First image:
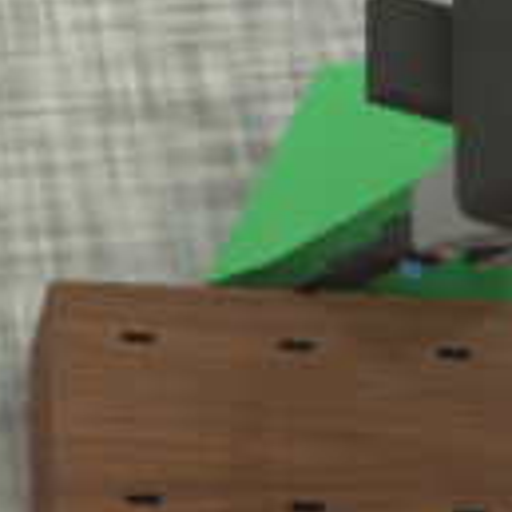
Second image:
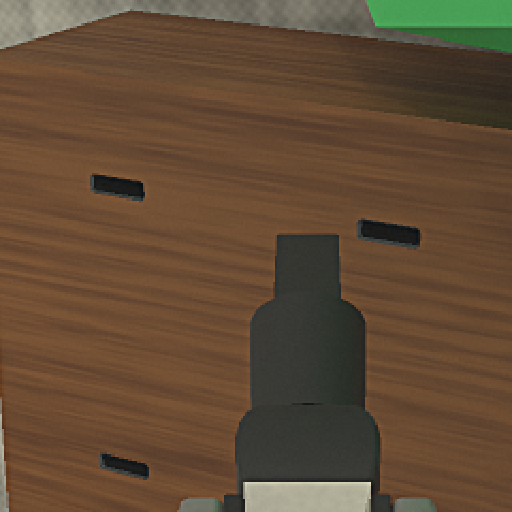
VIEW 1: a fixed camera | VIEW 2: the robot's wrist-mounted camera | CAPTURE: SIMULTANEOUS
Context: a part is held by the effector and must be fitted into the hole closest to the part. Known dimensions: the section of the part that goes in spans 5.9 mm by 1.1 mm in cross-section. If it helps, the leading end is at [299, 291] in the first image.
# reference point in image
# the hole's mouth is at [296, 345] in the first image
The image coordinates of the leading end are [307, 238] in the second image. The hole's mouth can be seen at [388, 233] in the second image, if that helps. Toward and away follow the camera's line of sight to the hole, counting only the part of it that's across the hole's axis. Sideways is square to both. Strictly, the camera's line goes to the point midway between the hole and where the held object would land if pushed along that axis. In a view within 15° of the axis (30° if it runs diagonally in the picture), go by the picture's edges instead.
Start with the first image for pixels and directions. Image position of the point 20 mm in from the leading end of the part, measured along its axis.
[360, 264]
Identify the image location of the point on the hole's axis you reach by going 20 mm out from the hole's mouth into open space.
[318, 300]
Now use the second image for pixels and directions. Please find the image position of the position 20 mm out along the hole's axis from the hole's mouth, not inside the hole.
[316, 296]
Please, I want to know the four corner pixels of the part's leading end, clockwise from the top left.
[276, 233], [338, 233], [338, 243], [276, 243]
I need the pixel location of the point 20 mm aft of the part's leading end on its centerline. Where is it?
[307, 356]
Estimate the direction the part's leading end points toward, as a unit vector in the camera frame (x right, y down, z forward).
[0.00, -0.56, 0.83]
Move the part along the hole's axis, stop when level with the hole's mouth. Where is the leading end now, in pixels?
[366, 193]
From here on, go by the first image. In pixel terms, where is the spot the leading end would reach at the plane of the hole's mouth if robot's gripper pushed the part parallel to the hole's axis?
[281, 327]
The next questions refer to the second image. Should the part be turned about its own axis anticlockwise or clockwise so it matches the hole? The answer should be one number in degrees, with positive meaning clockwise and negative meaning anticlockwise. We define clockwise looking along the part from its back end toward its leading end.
0
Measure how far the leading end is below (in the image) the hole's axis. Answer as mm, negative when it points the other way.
-4
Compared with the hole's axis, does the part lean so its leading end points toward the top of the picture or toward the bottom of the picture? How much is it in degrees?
10° up
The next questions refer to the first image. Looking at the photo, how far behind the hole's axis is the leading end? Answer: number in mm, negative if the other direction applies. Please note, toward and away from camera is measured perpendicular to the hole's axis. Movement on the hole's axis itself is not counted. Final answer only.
+2
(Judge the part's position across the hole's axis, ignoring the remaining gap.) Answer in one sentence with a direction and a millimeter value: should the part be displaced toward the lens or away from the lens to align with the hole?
It should be displaced 2 mm toward the lens.
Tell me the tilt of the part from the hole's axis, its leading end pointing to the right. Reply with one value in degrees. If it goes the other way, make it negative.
-25
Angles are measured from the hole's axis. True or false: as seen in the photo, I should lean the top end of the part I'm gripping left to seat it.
True
